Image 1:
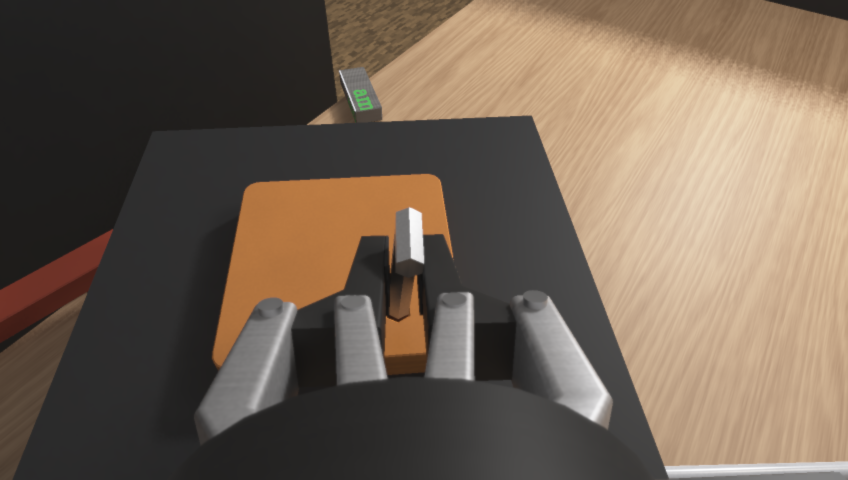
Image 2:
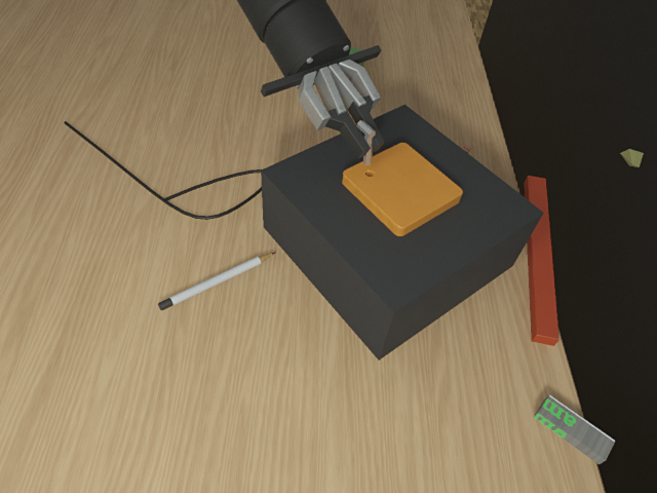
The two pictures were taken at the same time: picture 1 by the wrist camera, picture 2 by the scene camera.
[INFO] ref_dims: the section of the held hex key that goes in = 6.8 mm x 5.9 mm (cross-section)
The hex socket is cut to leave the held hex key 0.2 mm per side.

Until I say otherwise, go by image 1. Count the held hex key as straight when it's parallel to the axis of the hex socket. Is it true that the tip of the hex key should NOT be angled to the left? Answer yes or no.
yes

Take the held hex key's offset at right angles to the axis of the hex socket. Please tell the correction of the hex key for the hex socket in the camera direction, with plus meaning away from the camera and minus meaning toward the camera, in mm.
+4.9 mm

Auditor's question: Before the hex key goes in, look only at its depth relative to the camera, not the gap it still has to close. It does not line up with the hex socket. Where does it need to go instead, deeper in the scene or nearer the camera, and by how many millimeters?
Deeper in the scene, 4.9 mm

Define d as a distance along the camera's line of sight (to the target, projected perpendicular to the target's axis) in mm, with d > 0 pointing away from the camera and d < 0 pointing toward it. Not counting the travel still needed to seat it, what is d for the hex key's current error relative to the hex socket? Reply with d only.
-4.9
